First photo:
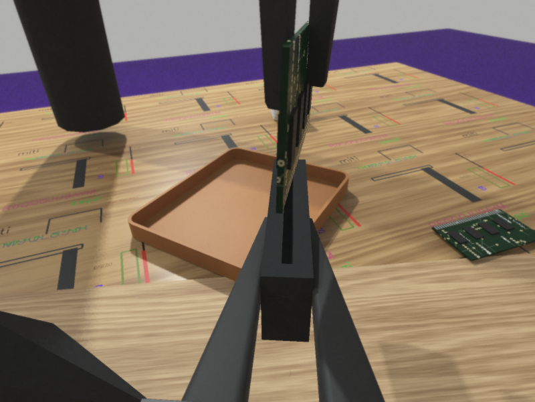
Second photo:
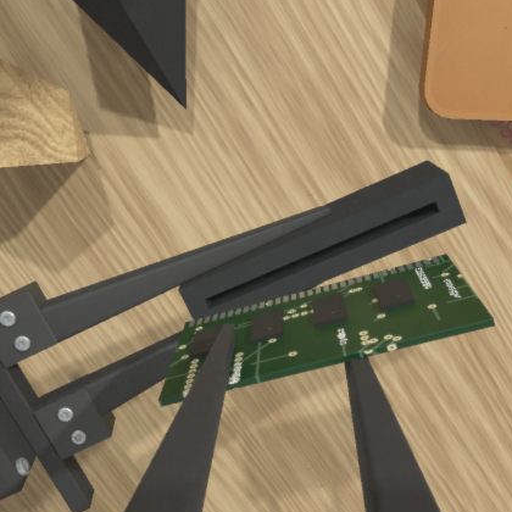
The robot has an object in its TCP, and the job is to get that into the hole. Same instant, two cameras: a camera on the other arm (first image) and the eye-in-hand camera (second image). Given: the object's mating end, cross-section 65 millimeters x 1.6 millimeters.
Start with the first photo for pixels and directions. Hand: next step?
Turn the object 7.7° anticlockwise, as seen from its rear end. Shift the object 2.1 mm to the left and 3.7 mm further from the camera. Then slide it straight in.
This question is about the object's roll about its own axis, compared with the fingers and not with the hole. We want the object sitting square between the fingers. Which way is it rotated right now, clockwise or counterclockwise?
Right now it's rotated counterclockwise, by 17.2°.
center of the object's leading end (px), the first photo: (296, 158)
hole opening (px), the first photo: (288, 202)
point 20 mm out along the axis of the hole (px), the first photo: (290, 149)
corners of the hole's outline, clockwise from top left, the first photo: (286, 164), (293, 164), (293, 264), (281, 263)
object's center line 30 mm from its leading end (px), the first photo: (302, 59)
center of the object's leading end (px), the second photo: (312, 291)
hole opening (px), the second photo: (318, 257)
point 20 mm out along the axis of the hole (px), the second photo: (323, 280)
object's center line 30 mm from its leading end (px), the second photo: (318, 345)
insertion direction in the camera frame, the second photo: [0.05, -0.32, 0.95]
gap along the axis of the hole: 18.6 mm
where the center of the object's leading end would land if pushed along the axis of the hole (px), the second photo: (308, 269)
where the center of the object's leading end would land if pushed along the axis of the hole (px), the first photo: (294, 208)
